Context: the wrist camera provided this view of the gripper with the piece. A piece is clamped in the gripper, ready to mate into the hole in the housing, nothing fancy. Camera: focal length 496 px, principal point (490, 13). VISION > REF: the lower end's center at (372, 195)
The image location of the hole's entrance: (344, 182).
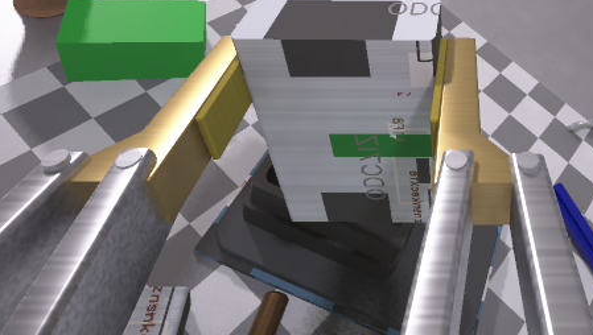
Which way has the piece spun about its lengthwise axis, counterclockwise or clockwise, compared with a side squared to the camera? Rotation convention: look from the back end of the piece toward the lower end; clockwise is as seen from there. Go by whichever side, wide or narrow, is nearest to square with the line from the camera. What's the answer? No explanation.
Clockwise
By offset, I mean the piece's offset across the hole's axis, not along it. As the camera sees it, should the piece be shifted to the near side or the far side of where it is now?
the far side
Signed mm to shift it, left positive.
12 mm
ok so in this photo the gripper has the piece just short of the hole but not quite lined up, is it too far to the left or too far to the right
too far to the right
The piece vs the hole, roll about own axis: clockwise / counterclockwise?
Counterclockwise
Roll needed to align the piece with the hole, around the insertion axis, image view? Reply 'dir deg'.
cw 14
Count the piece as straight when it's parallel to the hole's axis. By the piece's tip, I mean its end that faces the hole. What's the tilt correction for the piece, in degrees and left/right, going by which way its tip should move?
21° left
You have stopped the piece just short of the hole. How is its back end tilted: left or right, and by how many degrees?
Left, 21°
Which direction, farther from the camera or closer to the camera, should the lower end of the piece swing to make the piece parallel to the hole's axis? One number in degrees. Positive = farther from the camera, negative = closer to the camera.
7
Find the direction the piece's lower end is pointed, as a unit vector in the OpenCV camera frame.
[-0.02, 0.84, 0.54]
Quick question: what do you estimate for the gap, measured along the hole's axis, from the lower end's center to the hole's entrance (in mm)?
18 mm
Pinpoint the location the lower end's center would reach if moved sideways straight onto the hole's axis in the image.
(352, 160)
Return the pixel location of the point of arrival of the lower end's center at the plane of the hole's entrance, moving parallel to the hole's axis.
(363, 216)
